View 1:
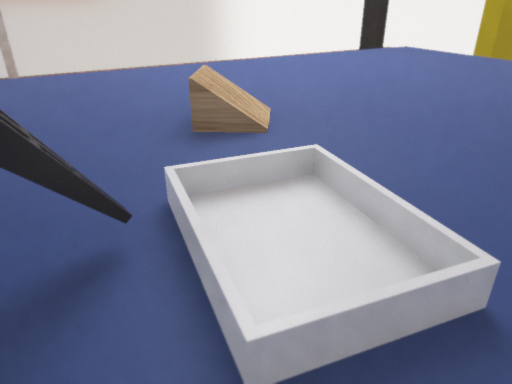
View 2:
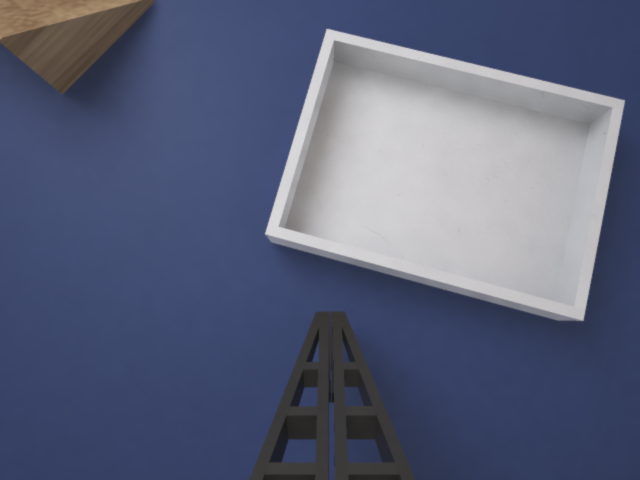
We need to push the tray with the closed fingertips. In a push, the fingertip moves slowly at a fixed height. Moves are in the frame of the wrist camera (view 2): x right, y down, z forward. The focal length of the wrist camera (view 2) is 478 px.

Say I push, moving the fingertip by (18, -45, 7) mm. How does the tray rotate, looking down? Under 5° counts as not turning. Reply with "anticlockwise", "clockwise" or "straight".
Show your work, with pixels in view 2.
The push goes from (330, 316) to (376, 195).
In view 2, it goes mostly up.
The center of mass is at (439, 176). Projected to the push's height, it's at (444, 170).
The push's line passes left of the center of mass.
Pushing up, left of the center of mass, turns it clockwise.
Answer: clockwise
